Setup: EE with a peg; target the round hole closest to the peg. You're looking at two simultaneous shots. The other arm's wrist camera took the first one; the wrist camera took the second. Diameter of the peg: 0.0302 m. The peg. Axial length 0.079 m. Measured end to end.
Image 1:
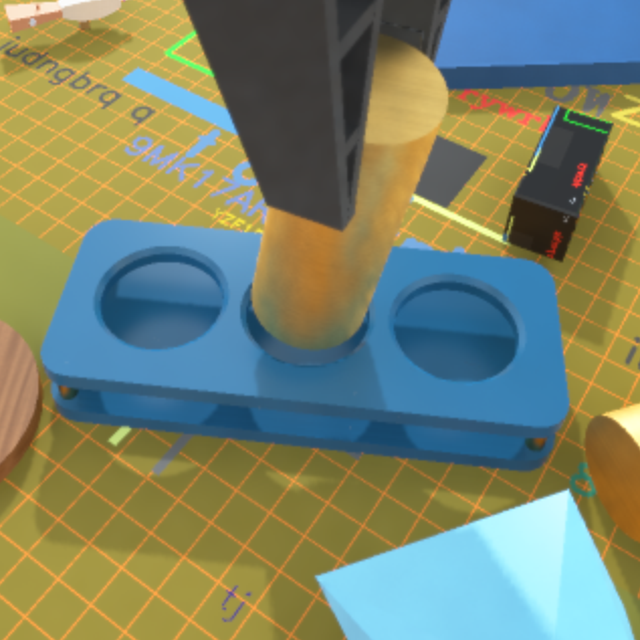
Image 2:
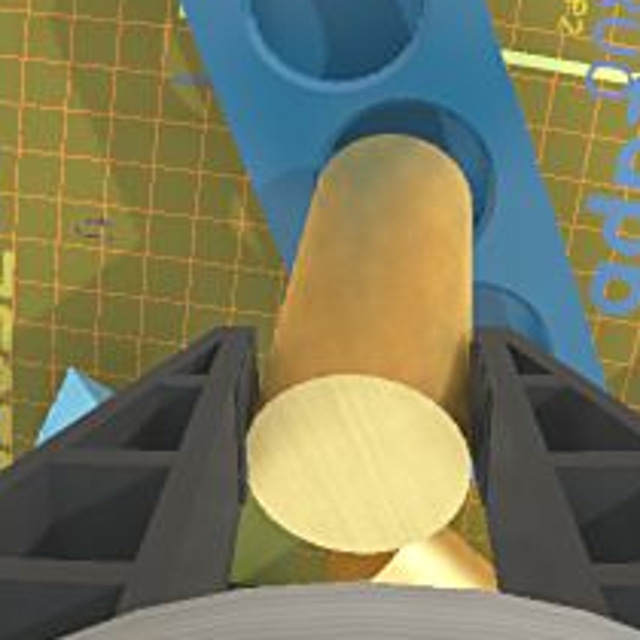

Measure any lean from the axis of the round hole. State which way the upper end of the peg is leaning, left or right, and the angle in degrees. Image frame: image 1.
Right, 7 degrees
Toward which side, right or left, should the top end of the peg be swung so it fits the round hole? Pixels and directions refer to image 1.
left
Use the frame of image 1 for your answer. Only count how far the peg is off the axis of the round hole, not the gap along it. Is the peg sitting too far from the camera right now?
No
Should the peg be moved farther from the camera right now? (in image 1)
Yes
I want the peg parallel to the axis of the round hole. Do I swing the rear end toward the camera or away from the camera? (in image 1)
Away
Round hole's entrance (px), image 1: (307, 310)
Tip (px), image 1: (309, 297)
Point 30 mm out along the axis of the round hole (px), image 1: (311, 234)
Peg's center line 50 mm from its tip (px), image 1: (344, 178)
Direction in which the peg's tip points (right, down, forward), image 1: [-0.15, 0.62, 0.77]
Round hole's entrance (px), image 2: (405, 188)
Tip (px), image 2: (392, 207)
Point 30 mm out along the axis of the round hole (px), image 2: (408, 234)
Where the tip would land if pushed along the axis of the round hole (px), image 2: (392, 194)
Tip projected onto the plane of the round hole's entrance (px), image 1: (308, 319)
